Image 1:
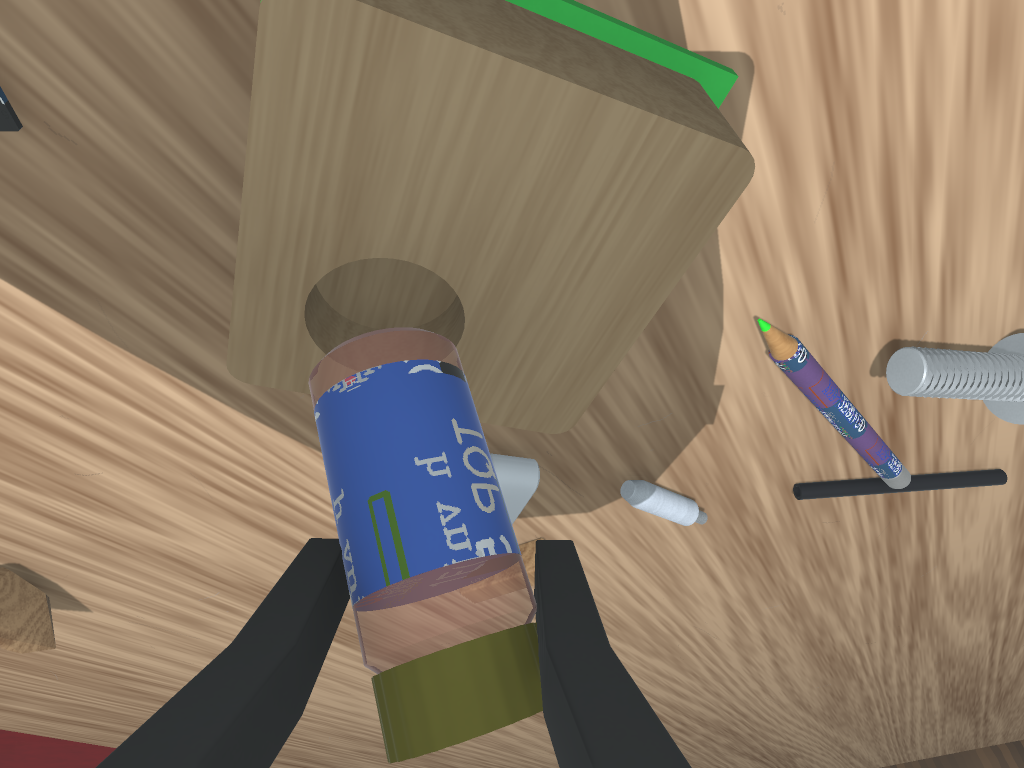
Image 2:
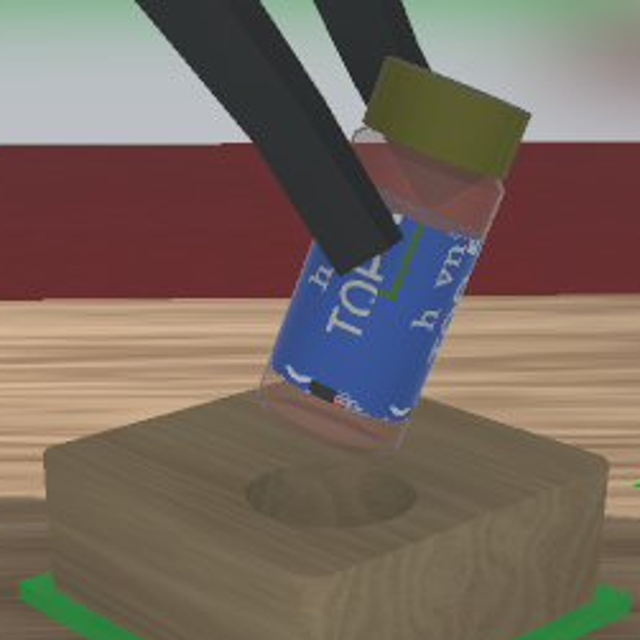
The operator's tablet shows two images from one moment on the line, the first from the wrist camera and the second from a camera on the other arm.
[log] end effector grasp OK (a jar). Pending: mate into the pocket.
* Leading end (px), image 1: [383, 363]
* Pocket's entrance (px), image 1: [386, 322]
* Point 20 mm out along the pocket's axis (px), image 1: [383, 391]
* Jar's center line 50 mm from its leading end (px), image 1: [448, 619]
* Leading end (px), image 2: [324, 425]
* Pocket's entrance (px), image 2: [331, 493]
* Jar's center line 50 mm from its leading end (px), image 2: [423, 176]
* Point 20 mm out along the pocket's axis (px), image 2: [332, 396]
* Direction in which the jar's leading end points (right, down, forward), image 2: [-0.35, 0.86, 0.37]
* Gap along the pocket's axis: 14 mm
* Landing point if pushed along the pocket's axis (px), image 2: [323, 492]
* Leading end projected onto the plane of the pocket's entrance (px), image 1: [385, 316]
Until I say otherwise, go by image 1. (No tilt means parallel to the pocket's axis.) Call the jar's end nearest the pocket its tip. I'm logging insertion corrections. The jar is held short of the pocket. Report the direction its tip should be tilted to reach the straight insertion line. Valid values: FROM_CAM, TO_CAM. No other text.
FROM_CAM
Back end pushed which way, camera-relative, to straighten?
Toward the camera.
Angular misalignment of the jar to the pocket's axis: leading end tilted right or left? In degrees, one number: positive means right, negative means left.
-15
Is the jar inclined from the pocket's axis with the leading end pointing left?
Yes
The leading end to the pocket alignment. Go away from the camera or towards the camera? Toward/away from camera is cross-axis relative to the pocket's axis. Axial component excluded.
Away
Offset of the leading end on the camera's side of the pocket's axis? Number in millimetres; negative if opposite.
2
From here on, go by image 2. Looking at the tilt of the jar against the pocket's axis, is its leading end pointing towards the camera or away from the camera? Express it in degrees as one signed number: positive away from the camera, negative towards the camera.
-4
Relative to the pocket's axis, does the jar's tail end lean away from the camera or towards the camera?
Away
